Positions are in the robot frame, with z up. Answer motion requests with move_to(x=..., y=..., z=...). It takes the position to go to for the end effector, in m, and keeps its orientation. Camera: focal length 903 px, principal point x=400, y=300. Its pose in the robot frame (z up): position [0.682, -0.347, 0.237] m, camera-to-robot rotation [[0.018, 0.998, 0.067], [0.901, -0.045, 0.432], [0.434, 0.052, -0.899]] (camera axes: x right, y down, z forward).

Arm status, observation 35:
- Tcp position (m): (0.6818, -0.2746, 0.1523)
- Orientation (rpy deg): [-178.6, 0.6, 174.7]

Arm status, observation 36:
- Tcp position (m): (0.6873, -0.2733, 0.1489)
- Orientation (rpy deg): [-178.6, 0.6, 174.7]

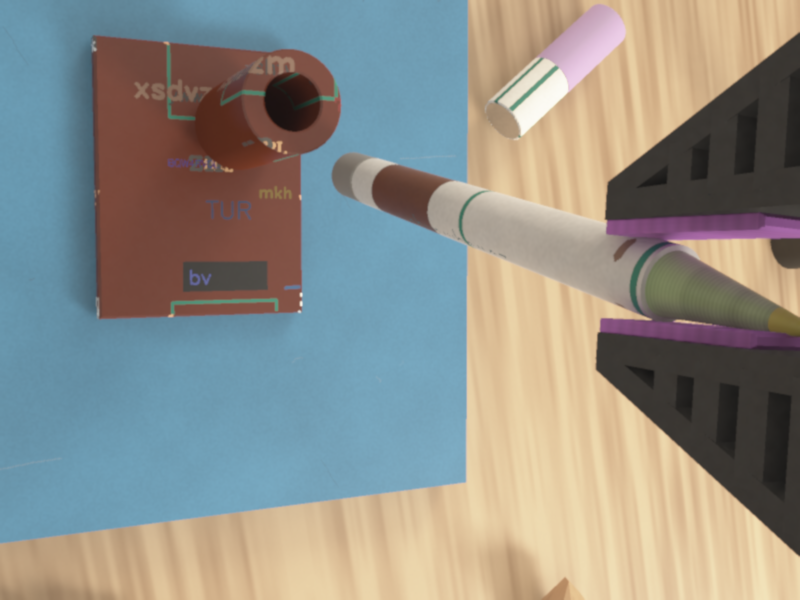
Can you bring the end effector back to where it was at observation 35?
move_to(x=0.6818, y=-0.2746, z=0.1523)
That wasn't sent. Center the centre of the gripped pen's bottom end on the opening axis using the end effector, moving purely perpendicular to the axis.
move_to(x=0.6726, y=-0.2854, z=0.1489)
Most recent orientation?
[-178.6, 0.6, 174.7]
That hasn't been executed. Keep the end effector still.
move_to(x=0.6873, y=-0.2733, z=0.1489)
